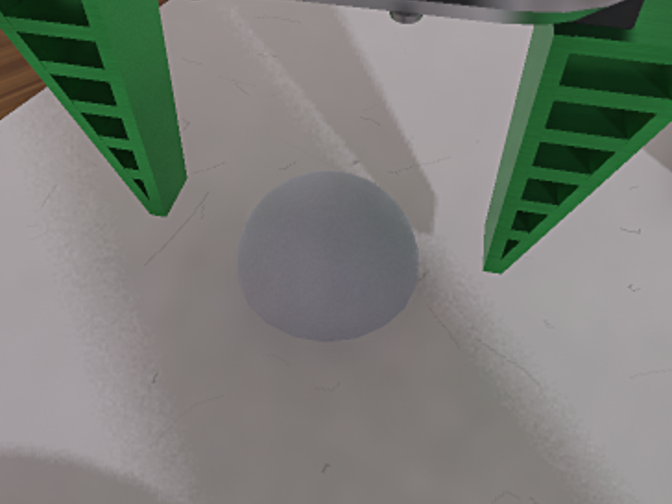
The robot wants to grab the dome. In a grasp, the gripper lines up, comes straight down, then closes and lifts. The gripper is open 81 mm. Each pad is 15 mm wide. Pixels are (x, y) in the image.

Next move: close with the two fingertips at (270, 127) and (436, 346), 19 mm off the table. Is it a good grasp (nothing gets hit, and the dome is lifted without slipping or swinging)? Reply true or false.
false
